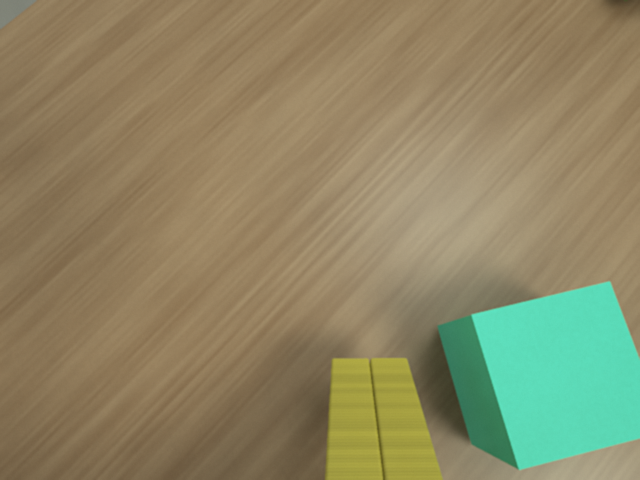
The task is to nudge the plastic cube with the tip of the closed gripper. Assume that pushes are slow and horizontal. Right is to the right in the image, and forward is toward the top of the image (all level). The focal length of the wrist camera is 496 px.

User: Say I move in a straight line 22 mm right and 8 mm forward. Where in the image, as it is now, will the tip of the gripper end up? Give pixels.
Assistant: (475, 334)

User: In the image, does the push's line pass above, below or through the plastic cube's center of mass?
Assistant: Above it

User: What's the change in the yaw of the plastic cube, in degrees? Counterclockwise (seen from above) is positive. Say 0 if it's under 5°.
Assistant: -10

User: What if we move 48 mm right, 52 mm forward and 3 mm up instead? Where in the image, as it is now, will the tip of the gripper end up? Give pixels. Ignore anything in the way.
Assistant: (582, 131)
